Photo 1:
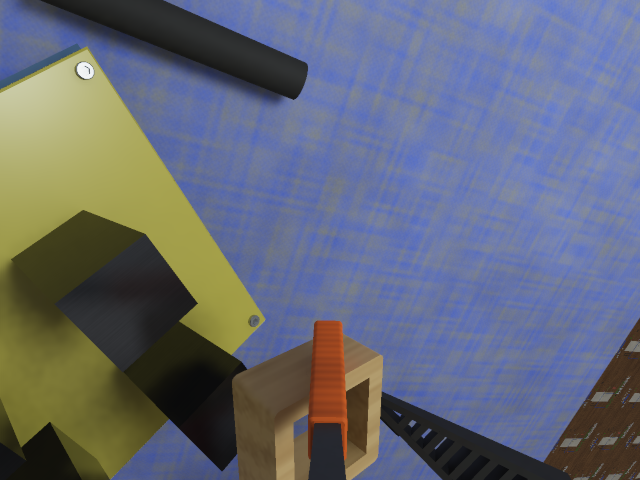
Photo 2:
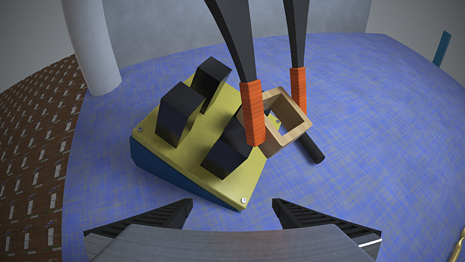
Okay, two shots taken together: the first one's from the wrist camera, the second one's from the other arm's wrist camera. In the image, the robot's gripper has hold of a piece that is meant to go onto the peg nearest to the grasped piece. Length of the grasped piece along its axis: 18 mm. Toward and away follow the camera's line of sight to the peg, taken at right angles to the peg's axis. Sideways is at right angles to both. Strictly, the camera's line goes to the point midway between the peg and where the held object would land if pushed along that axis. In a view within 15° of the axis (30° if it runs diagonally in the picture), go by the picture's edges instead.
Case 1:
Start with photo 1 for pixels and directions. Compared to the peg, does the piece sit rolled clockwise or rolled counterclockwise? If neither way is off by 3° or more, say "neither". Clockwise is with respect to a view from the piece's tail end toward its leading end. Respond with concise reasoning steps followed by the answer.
Across its leading end, its midline runs from [235, 435] to [336, 378]
Matched to the peg, that would run from [243, 455] to [332, 358]
So it's rolled about 27° clockwise
Answer: Clockwise
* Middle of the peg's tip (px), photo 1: [231, 417]
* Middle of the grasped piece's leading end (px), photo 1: [290, 404]
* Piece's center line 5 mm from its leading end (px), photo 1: [301, 413]
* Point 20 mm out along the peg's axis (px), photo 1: [271, 449]
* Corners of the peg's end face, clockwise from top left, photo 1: [241, 361], [276, 407], [222, 471], [178, 428]
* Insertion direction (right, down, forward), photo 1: [-0.68, -0.17, 0.72]
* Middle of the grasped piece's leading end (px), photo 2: [268, 127]
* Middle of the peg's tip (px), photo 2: [240, 136]
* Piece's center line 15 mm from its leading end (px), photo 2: [279, 115]
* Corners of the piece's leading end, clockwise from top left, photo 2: [234, 115], [269, 100], [298, 137], [267, 159]
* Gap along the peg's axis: 19.6 mm
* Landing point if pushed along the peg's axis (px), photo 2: [255, 140]
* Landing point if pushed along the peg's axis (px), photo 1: [250, 377]
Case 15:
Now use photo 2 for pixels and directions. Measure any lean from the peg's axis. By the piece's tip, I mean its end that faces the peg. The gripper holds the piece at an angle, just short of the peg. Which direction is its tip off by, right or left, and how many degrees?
Right, 3 degrees
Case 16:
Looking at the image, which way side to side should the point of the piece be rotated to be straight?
Left
